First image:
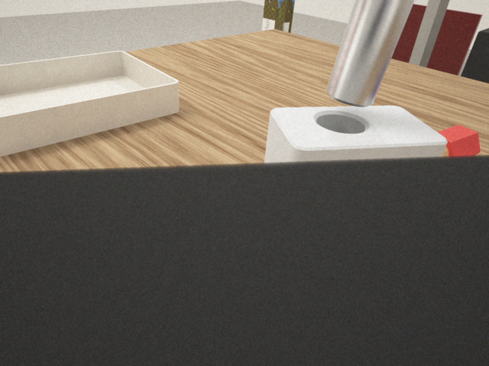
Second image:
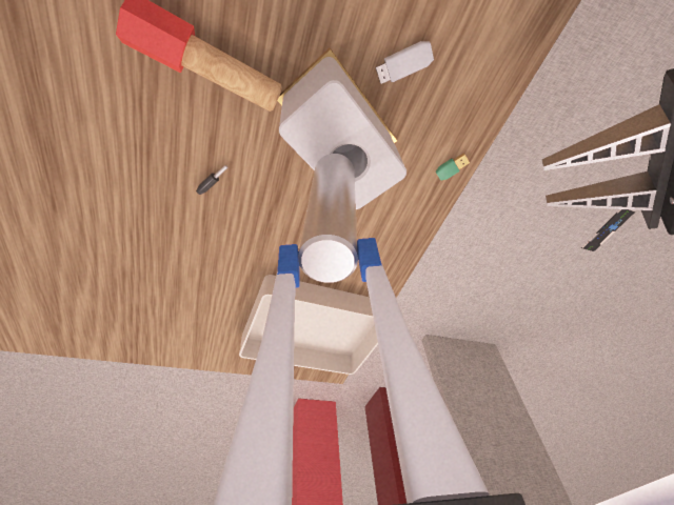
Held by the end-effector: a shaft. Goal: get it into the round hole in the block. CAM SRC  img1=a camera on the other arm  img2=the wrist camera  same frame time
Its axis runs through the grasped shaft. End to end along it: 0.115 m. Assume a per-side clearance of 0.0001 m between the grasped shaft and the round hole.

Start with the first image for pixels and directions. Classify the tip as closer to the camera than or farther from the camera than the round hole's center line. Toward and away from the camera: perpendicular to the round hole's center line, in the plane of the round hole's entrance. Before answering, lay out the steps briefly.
The first image: tip at [348, 99], round hole at [341, 121]
The second image: tip at [334, 171], round hole at [348, 163]
Let g be the gap along the axis, d the offset away from the first image's camera, and s the offset to the right in the first image
s ≈ 1.1 mm
In the first image it looks 14.6 mm out along the axis: 0.92 g + 0.38 d = 14.6
In the second image it looks -11.9 mm across the axis (right is positive): -1.0 d + 0.06 s = -11.9
Solving: g = 10.9 mm, d = 12.0 mm
Final answer: Farther

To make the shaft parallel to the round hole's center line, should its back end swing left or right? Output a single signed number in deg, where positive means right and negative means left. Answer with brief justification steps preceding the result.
Tip at [348, 99]
50 mm back along its center line: [378, 16]
If it were straight, that would be at [368, 15]
The difference has a component of 10.3 px right
At about 1.83 px/mm, that's 10.3 / 1.83 = 5.6 mm
Its back end leans asin(5.6 / 50) = 6° that way, so its tip points left
Final answer: -6

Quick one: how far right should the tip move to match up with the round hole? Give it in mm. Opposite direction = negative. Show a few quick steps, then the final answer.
Tip at [348, 99], round hole at [341, 121]
Gap along the axis ≈ 10.9 mm
Pushed straight in, it lands at [344, 114]
Its miss has a component of 1.7 px right
Scale that way ≈ 1.6 px/mm
Offset = 1.7 / 1.6 = 1.1 mm
Final answer: -1.1

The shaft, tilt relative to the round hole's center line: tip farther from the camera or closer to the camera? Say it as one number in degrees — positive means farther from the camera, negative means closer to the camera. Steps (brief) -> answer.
If it were straight, the shaft would be seen about 71° from end-on
It's seen about 76° from end-on
Its back end leans 76 - 71 = 5° farther from the camera, so its tip points closer to the camera
Final answer: -5
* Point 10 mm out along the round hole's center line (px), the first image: [344, 106]
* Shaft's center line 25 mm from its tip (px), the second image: [333, 185]
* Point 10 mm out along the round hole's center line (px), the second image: [349, 169]
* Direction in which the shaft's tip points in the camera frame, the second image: [0.03, -0.58, 0.81]
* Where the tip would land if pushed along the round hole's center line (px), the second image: [333, 165]

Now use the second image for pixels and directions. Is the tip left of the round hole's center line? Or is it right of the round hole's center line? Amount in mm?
11.9 mm left
